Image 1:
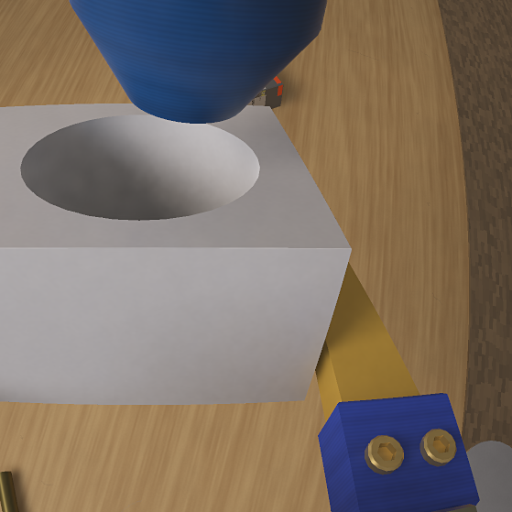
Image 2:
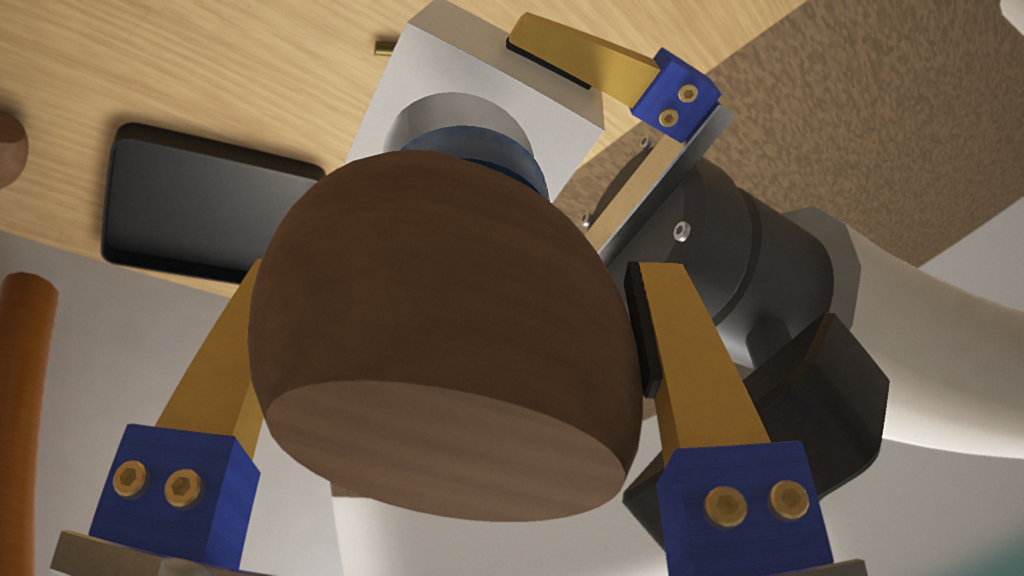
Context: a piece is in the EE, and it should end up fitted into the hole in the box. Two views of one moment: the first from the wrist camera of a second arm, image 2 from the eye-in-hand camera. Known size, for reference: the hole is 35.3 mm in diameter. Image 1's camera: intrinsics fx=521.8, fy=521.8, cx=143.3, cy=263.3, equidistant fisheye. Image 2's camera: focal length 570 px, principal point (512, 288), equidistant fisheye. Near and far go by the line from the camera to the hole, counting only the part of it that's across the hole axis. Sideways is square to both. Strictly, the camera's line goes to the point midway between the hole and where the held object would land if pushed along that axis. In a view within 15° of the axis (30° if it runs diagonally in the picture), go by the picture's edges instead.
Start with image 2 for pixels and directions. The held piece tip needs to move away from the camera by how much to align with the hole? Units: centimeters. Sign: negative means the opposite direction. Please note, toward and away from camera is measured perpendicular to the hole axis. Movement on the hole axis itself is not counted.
0.6
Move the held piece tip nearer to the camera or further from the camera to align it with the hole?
further
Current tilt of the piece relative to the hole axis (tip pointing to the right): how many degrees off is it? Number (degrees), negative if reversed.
-9
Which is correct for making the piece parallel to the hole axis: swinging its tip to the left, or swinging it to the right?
right
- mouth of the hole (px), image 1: (140, 156)
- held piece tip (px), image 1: (185, 94)
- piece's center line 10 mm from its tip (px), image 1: (193, 26)
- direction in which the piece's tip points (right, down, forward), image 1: [-0.06, 0.70, 0.71]
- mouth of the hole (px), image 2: (457, 164)
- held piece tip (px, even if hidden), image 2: (465, 166)
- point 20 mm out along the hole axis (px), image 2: (437, 211)
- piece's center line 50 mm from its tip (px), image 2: (458, 347)
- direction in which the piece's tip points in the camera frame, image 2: [-0.05, -0.66, 0.75]
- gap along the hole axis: 1.0 cm
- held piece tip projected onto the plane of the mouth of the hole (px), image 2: (473, 145)
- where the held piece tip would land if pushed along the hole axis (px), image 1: (183, 160)
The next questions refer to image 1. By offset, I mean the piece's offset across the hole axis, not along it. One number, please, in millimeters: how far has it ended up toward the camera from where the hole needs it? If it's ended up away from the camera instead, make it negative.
+1 mm
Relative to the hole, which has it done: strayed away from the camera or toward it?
toward
